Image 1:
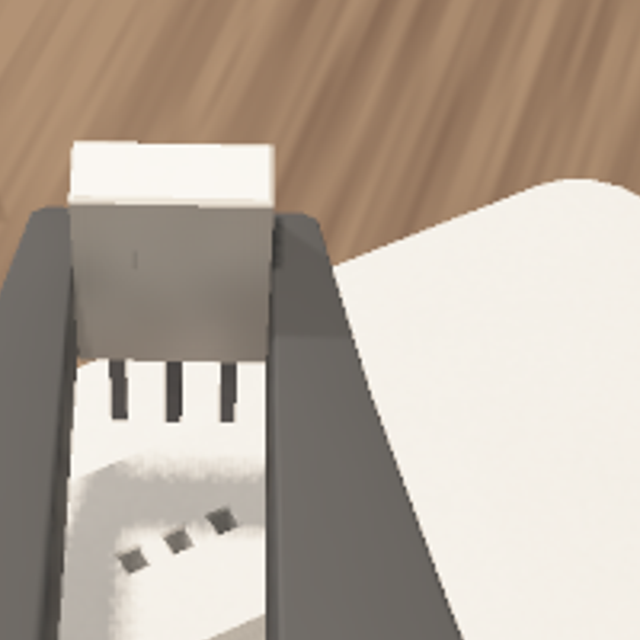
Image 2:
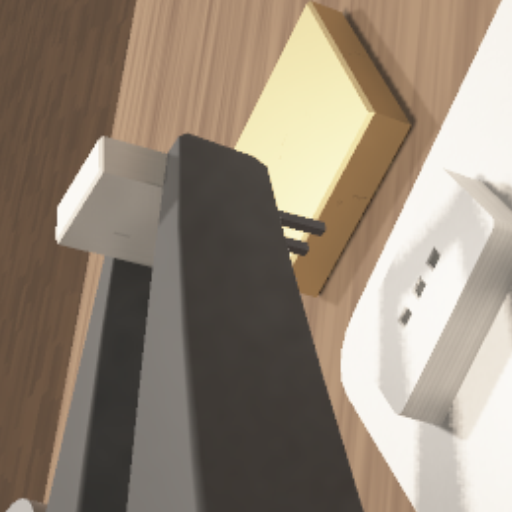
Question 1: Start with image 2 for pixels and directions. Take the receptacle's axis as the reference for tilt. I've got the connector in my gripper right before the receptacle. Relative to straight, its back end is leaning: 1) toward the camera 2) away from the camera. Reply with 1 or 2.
1

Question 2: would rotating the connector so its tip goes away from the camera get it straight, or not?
no

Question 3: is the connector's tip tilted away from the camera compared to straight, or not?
yes

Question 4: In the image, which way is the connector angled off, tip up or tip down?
Tip up

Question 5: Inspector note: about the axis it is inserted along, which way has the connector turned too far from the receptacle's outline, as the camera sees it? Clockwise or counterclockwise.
clockwise

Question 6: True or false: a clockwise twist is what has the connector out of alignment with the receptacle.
True

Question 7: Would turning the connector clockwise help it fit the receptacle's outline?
No.

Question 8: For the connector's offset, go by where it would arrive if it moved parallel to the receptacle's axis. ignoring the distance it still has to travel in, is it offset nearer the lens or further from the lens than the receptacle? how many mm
further from the lens, 1.0 mm

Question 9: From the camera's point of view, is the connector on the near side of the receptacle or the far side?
The far side.

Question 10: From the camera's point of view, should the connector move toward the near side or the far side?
Toward the near side.
